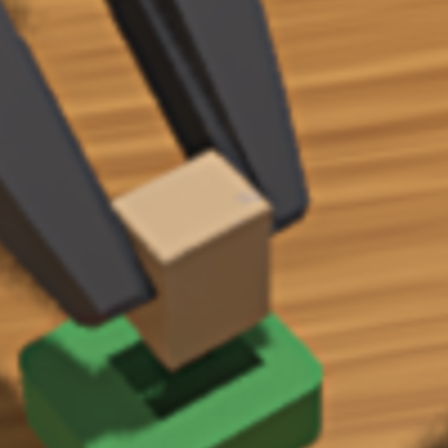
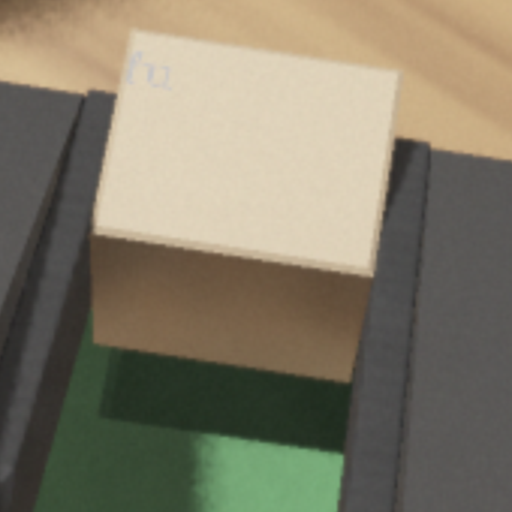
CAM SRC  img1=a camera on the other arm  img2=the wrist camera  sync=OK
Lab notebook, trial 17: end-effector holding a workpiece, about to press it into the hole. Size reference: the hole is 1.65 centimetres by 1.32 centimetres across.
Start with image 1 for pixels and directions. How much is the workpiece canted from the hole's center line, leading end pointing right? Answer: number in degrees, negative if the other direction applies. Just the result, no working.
0

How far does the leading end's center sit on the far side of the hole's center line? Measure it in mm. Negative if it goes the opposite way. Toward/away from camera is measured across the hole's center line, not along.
-0.3

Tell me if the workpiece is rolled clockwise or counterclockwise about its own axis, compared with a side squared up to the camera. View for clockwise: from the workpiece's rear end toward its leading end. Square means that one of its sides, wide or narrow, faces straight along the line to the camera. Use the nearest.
counterclockwise

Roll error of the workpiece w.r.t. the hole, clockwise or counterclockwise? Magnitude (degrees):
0 deg

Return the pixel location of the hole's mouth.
[186, 360]

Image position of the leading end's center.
[194, 315]

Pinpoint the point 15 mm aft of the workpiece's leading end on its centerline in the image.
[190, 234]

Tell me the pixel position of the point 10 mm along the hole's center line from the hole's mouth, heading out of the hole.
[182, 310]

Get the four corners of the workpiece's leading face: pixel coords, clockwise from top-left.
[119, 313], [217, 261], [270, 317], [171, 372]

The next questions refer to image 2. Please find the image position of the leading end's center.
[238, 268]

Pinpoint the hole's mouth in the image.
[249, 333]

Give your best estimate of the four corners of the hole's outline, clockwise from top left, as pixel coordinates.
[137, 212], [395, 252], [364, 458], [97, 417]

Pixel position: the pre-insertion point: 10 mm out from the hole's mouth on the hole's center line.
[254, 282]

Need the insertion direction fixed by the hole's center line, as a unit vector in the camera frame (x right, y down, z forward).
[-0.11, 0.50, 0.86]

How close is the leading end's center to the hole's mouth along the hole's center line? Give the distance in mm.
9.2 mm

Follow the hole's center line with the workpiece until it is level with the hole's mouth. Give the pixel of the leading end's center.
[234, 315]

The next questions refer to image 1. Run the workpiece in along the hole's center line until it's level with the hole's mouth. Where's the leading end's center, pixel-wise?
[197, 361]

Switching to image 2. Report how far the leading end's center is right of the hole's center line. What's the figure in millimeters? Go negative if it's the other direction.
-1.0
